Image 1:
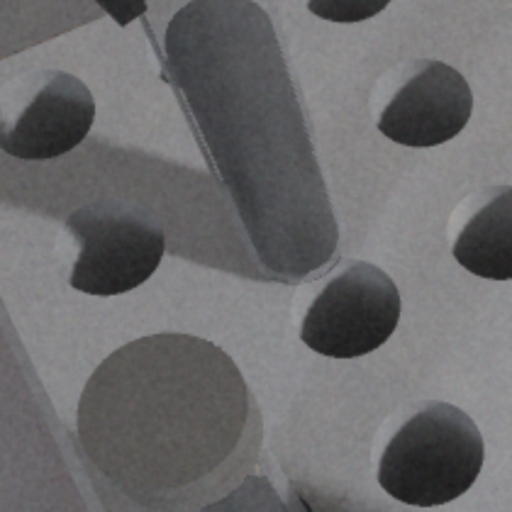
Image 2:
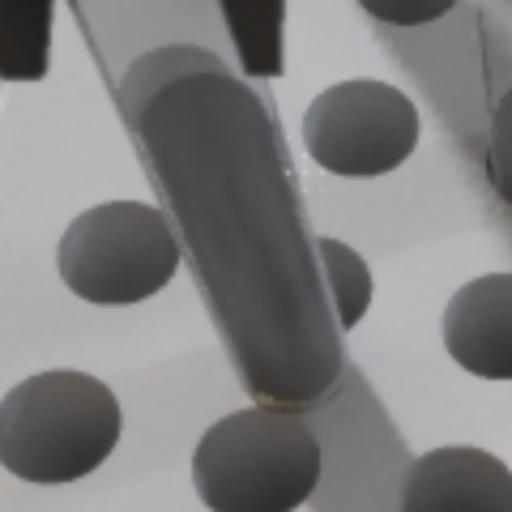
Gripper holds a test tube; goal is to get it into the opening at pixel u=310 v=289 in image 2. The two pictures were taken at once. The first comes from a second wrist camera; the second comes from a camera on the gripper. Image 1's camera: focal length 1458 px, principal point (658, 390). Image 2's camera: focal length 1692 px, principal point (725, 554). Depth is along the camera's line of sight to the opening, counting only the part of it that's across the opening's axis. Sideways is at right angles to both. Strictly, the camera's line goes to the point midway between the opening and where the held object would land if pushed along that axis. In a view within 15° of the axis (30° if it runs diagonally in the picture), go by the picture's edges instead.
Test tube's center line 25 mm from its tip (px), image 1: (261, 146)
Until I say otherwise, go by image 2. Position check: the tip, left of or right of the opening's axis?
Left
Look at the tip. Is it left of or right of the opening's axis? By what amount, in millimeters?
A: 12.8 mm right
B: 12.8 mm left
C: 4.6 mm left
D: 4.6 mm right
C
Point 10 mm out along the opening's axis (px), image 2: (295, 244)
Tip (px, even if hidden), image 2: (295, 366)
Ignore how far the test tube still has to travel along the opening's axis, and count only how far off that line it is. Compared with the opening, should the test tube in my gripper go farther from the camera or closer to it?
It should go farther from the camera.
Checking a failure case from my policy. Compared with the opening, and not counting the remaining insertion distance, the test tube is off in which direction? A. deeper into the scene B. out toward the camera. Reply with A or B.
B
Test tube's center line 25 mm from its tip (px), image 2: (252, 252)
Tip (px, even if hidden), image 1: (298, 242)
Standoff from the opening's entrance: 1.4 mm
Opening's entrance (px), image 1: (345, 308)
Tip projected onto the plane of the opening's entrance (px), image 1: (299, 247)
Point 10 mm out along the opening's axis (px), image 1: (334, 275)
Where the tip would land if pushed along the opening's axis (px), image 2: (297, 372)
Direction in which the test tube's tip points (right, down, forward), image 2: [-0.06, 0.36, 0.93]
